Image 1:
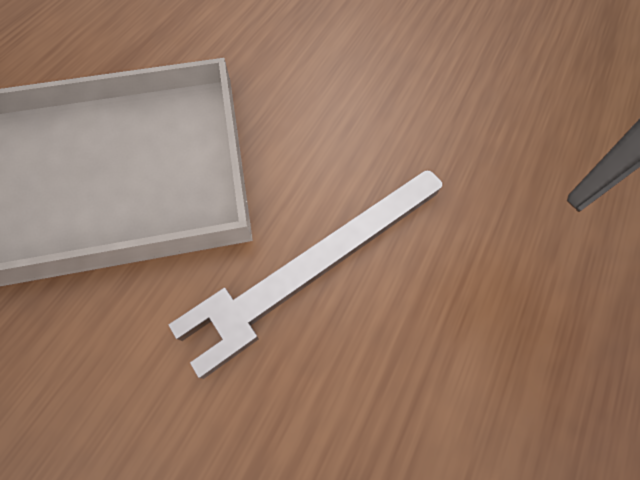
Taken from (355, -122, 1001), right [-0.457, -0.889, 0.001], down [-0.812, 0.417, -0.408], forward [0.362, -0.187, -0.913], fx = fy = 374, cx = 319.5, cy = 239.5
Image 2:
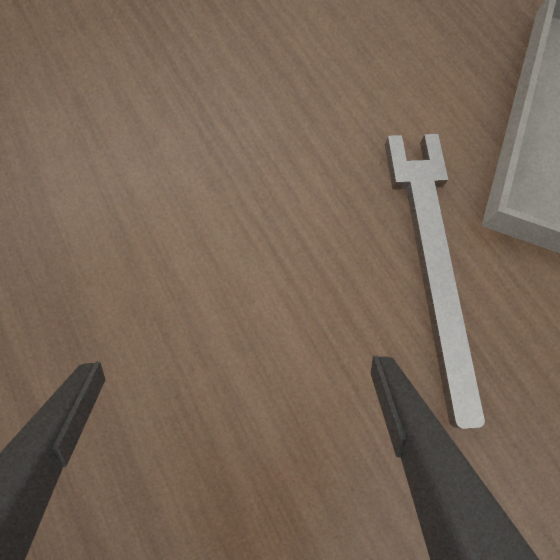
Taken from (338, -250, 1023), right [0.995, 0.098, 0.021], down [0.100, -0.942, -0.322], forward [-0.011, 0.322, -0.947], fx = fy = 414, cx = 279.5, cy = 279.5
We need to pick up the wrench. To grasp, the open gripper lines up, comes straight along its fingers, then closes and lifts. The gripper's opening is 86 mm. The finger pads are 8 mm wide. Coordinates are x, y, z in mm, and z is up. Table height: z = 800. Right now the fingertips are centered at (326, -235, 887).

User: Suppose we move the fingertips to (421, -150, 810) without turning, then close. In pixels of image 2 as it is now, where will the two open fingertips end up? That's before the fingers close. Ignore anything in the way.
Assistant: (360, 250) and (511, 247)

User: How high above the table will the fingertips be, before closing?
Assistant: 10 mm

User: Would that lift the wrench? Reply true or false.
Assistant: true
